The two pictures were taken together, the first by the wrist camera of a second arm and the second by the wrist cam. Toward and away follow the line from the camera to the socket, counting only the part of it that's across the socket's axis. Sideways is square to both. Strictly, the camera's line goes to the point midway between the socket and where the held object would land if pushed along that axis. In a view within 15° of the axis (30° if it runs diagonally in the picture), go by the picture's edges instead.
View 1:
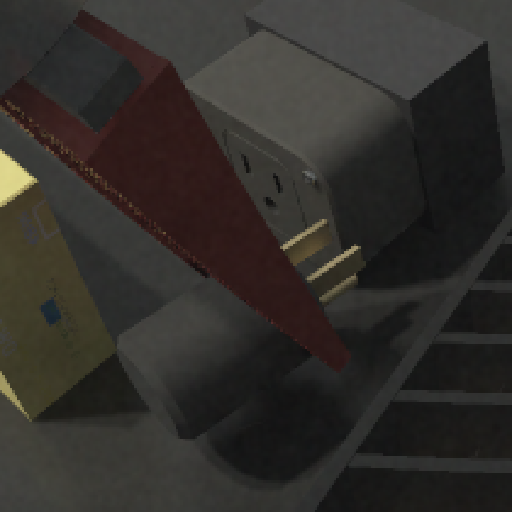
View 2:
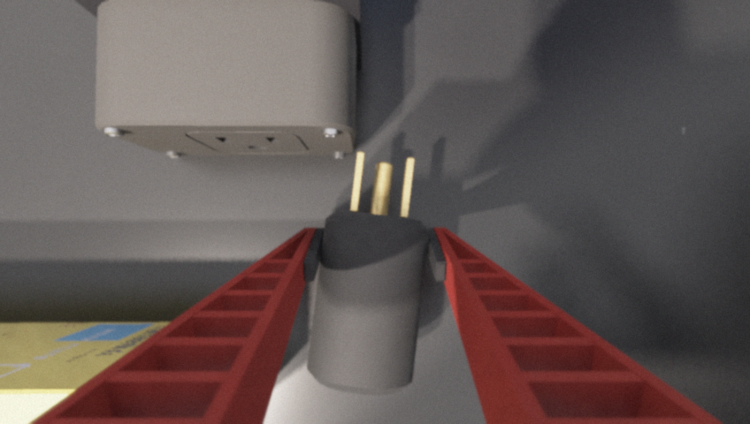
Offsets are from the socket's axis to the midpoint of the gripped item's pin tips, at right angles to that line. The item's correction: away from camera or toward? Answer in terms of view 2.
Away from the camera.

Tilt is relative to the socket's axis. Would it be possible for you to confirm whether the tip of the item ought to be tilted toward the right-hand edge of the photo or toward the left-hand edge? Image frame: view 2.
It ought to be tilted toward the left-hand edge.

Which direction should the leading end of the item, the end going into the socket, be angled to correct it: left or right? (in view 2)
left

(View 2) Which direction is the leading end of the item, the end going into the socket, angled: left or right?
right

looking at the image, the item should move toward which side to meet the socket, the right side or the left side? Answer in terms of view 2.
the left side

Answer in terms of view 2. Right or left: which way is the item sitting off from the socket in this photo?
right
